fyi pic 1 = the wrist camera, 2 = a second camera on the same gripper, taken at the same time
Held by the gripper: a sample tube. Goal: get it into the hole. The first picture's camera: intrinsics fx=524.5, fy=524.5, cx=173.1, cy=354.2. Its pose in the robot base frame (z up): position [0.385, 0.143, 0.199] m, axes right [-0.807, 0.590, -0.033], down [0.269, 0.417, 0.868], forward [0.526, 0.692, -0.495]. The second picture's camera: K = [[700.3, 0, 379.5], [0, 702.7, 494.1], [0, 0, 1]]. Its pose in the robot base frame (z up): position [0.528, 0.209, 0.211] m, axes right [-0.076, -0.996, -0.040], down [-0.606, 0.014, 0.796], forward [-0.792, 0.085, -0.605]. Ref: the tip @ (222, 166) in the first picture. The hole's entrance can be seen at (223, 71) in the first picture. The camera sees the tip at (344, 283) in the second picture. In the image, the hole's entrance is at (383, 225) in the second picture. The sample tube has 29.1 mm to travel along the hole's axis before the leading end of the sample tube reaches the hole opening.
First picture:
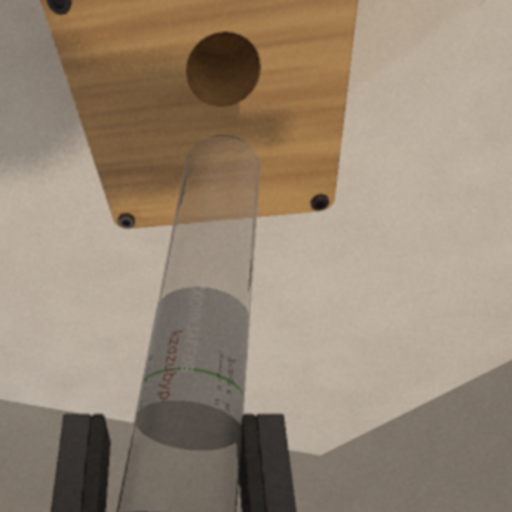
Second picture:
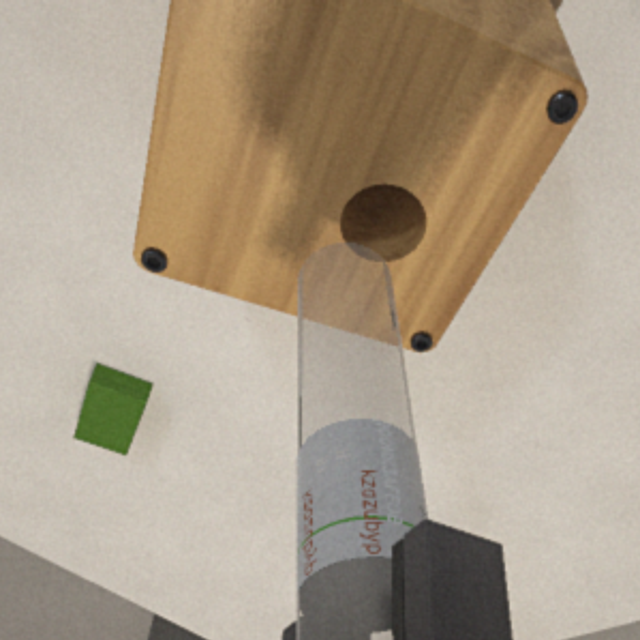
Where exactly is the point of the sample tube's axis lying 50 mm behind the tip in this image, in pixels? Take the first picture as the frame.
(203, 308)
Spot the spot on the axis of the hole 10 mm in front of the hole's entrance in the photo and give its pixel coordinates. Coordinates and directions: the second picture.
(384, 249)
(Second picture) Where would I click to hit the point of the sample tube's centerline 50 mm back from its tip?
(357, 450)
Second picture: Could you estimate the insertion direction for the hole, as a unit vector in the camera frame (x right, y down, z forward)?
[-0.02, -0.81, 0.58]
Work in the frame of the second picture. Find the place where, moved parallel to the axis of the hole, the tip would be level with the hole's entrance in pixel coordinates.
(345, 206)
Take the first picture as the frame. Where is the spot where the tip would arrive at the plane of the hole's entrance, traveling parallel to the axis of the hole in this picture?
(222, 106)
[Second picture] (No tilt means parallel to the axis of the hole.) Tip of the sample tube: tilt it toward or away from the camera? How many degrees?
Toward, 4°
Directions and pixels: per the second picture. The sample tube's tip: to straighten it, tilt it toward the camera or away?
Toward, by 4°.
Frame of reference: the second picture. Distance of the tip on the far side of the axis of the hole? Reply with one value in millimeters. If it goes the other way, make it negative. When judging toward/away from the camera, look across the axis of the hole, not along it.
-5.1
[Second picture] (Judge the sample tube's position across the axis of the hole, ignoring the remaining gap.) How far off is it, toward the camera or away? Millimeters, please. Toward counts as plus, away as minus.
+5.1 mm
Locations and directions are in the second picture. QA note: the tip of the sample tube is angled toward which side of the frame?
Left
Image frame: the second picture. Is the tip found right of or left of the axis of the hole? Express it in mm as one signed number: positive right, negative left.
-9.2
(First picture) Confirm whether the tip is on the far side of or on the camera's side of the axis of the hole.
Far side
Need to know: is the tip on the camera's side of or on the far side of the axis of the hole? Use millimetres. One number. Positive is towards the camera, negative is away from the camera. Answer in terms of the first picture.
-10.6
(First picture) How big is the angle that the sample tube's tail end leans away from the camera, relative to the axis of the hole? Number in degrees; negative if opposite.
-1
